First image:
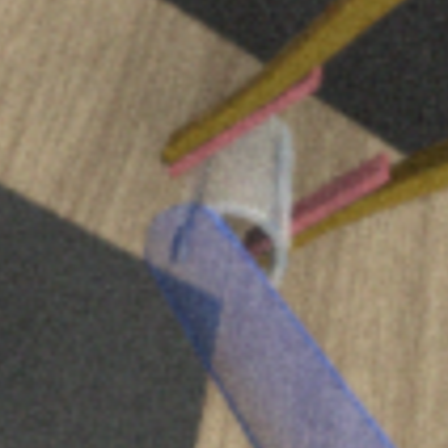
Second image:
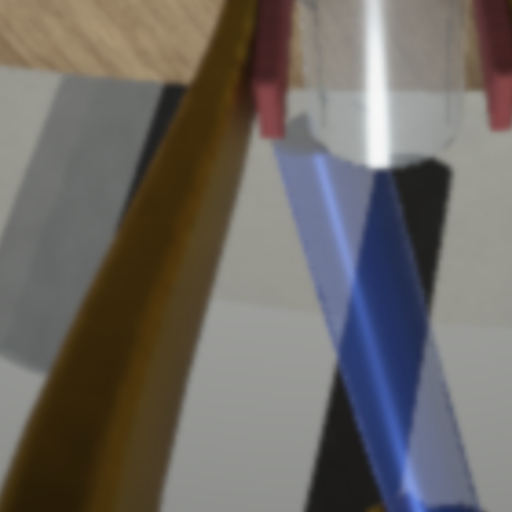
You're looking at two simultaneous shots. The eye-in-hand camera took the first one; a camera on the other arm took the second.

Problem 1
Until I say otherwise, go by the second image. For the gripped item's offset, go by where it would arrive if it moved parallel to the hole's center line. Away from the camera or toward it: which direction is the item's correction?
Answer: Toward the camera.
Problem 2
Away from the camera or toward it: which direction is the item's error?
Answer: Away from the camera.
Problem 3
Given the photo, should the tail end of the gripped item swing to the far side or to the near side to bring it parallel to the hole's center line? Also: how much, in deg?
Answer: 19° to the far side
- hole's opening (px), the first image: (229, 257)
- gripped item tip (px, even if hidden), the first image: (183, 240)
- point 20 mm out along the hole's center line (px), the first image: (220, 315)
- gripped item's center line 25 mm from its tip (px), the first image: (227, 307)
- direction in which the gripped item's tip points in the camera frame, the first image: [-0.40, -0.45, 0.80]
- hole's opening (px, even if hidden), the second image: (385, 115)
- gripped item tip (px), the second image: (323, 124)
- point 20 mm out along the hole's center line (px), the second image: (388, 212)
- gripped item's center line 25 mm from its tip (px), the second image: (363, 269)
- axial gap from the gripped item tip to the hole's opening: 0.4 cm
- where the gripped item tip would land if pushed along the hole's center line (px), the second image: (321, 103)
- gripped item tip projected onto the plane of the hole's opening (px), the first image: (186, 230)
